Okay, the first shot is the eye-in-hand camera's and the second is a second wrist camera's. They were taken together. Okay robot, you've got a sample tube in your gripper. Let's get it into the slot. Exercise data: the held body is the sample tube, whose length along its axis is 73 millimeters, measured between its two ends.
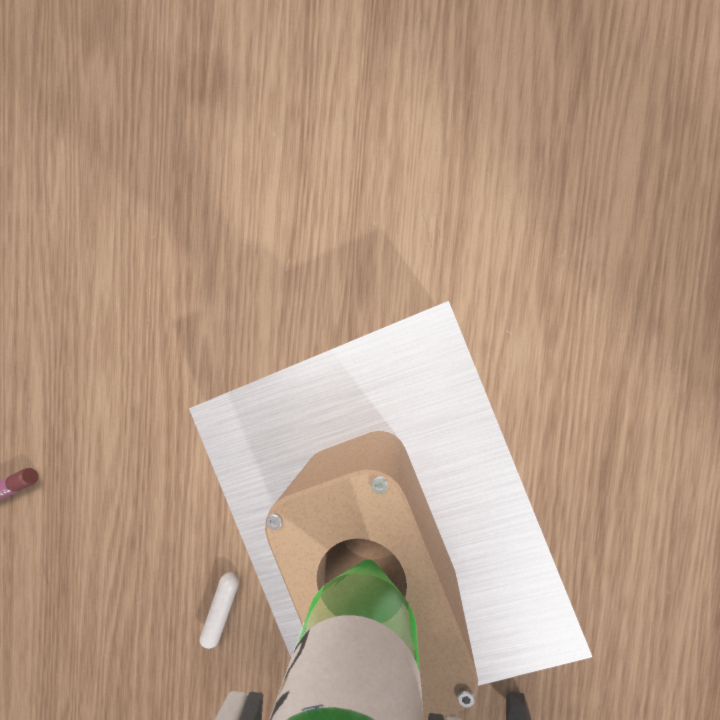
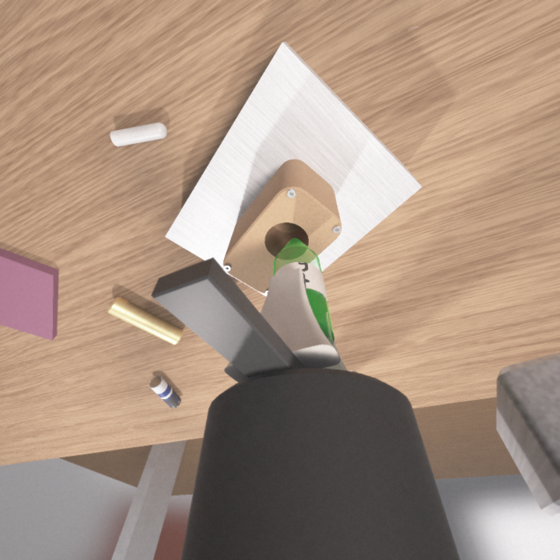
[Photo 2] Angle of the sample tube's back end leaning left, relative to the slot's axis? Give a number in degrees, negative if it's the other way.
-3.4
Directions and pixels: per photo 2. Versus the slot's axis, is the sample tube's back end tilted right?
yes
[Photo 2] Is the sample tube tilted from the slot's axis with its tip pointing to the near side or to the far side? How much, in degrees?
0.3° to the far side
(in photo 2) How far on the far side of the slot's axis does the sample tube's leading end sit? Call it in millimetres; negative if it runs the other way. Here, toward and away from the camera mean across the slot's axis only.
0
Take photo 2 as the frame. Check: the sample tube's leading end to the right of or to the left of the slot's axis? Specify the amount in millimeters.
5 mm right
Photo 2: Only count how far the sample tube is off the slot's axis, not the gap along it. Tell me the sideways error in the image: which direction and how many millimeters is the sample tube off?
Right, 5 mm
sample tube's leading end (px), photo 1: [368, 570]
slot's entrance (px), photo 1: [360, 582]
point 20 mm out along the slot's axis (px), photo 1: [350, 638]
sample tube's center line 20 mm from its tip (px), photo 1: [362, 619]
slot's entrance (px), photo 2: [286, 242]
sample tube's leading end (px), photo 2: [294, 242]
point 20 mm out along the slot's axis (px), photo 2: [285, 262]
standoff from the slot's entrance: 0 mm
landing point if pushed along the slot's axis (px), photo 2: [294, 242]
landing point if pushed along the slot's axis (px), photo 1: [368, 569]
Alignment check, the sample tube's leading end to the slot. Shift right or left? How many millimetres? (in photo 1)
2 mm left
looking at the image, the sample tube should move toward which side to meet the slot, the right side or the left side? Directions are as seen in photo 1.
the left side
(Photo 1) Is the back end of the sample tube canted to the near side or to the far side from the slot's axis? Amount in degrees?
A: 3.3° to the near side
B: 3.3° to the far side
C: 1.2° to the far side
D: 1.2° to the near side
A
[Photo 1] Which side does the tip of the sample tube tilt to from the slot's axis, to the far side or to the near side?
far side
